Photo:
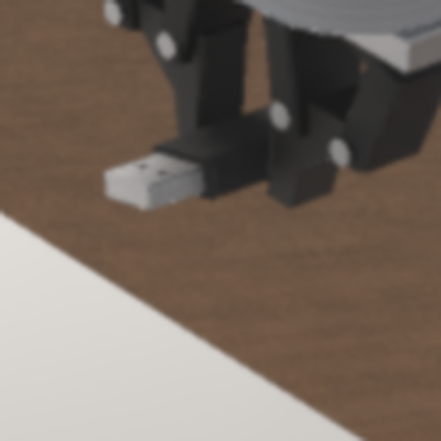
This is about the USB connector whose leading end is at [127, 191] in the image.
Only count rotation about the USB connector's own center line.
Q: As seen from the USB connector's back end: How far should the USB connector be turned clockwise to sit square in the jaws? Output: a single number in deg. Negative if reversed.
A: -13.9
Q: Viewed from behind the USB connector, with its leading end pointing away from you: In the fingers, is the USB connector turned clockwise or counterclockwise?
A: clockwise
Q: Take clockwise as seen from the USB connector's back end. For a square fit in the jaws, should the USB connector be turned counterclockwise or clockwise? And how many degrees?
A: 13.9° counterclockwise
